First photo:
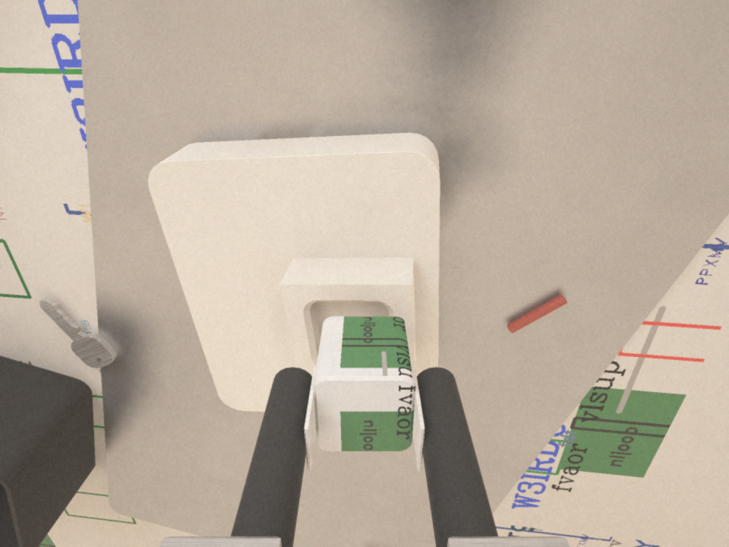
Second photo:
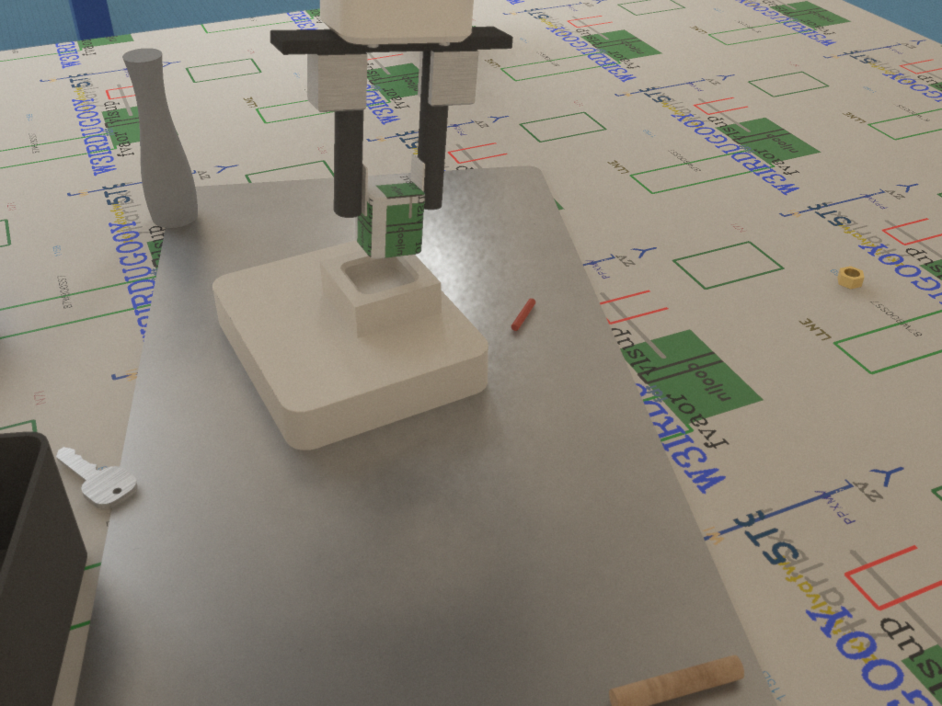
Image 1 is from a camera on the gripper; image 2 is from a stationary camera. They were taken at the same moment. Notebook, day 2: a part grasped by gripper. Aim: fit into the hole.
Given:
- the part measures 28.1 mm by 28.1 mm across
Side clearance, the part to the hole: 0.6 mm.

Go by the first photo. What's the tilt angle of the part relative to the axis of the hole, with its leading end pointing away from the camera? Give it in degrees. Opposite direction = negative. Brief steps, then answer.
Leading end at (364, 349)
30 mm back along its center line: (364, 411)
If it were straight, that would be at (352, 418)
The difference has a component of 7.8 px closer to the camera
At about 2.36 px/mm, that's 7.8 / 2.36 = 3.3 mm
Its rear end leans asin(3.3 / 30) = 6° that way, so its leading end points farther from the camera
Answer: 6
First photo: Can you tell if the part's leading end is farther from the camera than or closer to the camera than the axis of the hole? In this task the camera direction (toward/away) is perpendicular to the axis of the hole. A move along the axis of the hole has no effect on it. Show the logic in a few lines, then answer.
The first photo: leading end at (364, 349), hole at (350, 336)
The second photo: leading end at (387, 246), hole at (379, 271)
Let g be the gap along the axis, d the offset away from the first photo's camera, and s the offset to the right in the first photo
s ≈ 5.8 mm
In the first photo it looks 3.3 mm out along the axis: 0.65 g + 0.76 d - 0.02 s = 3.3
In the second photo it looks 12.8 mm out along the axis: 0.84 g - 0.54 d + 0.08 s = 12.8
Solving: g = 11.3 mm, d = -5.2 mm
Answer: closer
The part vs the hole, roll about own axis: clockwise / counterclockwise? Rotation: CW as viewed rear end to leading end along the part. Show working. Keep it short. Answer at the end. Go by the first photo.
Across its leading end, its midline runs from (326, 349) to (402, 349)
Matched to the hole, that would run from (326, 352) to (402, 347)
So it's rolled about 4° clockwise
Answer: clockwise
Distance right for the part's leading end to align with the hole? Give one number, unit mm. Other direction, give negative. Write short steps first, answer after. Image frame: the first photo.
Leading end at (364, 349), hole at (350, 336)
Gap along the axis ≈ 11.4 mm
Pushed straight in, it lands at (368, 329)
Its miss has a component of 15.6 px right
Scale that way ≈ 2.7 px/mm
Offset = 15.6 / 2.7 = 5.8 mm
Answer: -5.8
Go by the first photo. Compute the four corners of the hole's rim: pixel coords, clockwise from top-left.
(306, 304), (387, 305), (391, 367), (317, 365)
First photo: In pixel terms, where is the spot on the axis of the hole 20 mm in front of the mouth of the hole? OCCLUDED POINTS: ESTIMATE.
(342, 374)
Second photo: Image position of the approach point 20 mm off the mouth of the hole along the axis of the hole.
(377, 238)
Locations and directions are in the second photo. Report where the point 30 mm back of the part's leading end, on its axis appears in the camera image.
(389, 190)
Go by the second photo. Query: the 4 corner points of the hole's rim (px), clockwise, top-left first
(341, 265), (393, 251), (418, 278), (364, 293)
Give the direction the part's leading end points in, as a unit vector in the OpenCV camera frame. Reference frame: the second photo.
[-0.08, 0.86, 0.50]
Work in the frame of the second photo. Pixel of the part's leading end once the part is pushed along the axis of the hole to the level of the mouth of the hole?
(388, 265)
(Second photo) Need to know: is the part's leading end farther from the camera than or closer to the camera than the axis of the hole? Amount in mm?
farther, 6.0 mm
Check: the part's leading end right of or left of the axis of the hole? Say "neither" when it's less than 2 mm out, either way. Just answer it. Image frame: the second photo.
right
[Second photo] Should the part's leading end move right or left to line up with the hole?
left
